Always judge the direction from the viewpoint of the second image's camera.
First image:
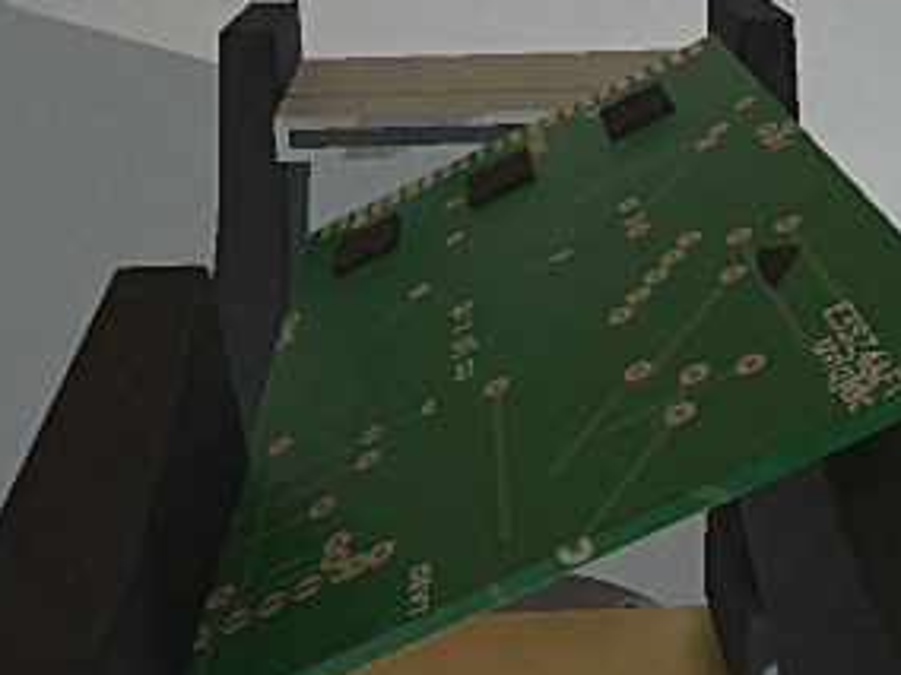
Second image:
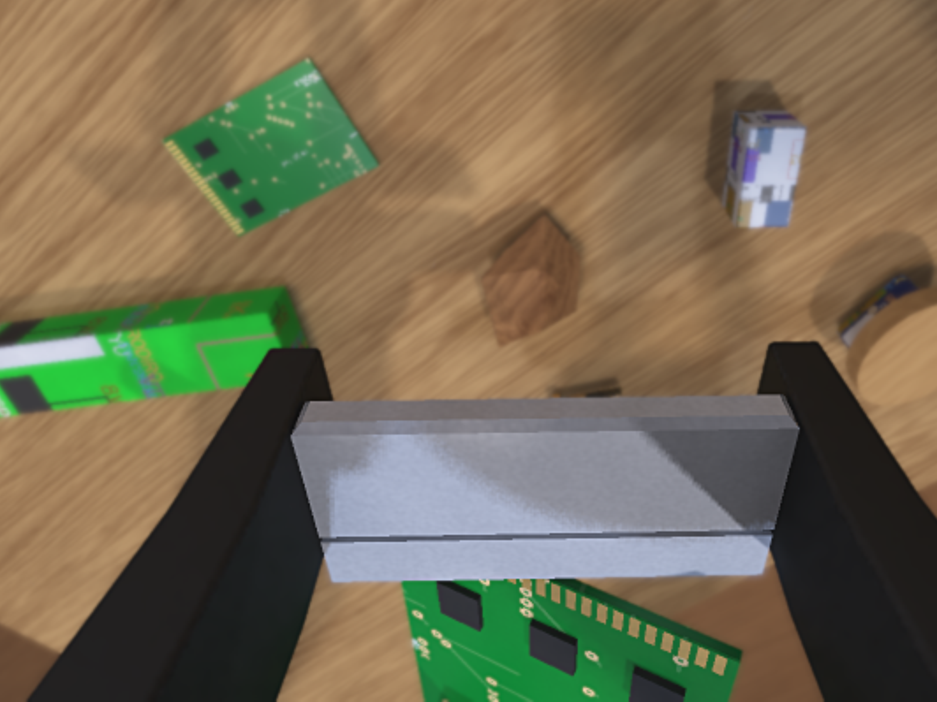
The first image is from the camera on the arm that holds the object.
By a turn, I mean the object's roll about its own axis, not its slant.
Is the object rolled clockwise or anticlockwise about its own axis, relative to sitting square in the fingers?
Clockwise
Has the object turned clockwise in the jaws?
Yes
